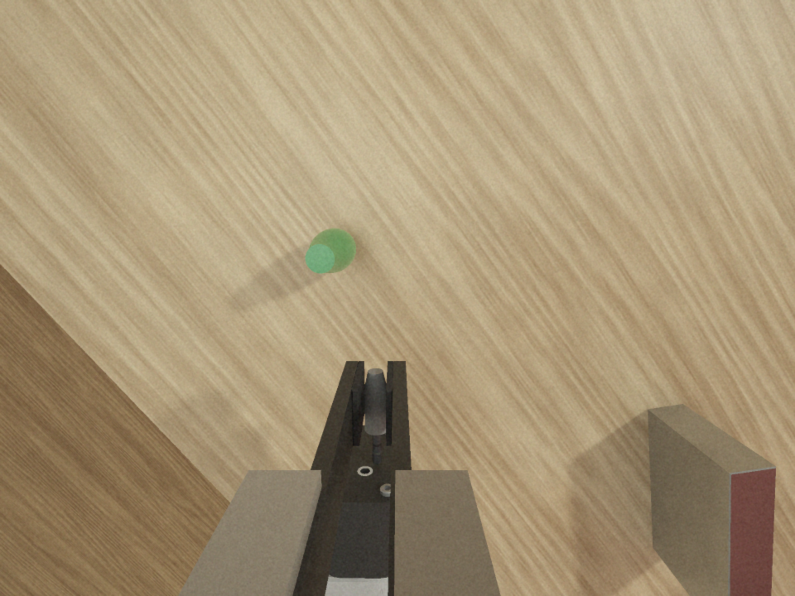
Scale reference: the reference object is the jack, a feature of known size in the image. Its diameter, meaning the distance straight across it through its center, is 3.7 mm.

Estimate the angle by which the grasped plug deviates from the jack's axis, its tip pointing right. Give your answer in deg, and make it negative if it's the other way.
1
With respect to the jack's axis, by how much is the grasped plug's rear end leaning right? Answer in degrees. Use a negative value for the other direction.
-1
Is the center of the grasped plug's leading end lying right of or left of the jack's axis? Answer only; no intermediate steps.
right
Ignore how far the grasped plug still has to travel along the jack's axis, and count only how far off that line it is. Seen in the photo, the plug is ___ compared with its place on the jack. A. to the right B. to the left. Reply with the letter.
A
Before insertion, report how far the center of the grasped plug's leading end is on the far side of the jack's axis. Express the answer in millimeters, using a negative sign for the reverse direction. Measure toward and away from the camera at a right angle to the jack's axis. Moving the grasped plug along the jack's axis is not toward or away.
3.5
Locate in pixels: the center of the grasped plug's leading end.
[377, 462]
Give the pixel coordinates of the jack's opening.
[365, 471]
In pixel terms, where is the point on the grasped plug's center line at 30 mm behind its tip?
[375, 389]
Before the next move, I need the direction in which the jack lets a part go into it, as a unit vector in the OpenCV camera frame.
[-0.02, 0.98, 0.21]
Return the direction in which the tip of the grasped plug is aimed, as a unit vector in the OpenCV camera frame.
[0.01, 0.98, 0.22]
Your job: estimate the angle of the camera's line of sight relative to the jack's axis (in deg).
55°
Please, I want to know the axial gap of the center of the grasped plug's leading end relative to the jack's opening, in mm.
1.1 mm
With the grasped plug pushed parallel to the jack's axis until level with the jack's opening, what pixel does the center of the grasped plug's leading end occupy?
[377, 465]
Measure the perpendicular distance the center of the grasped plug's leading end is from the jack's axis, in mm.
5.6 mm
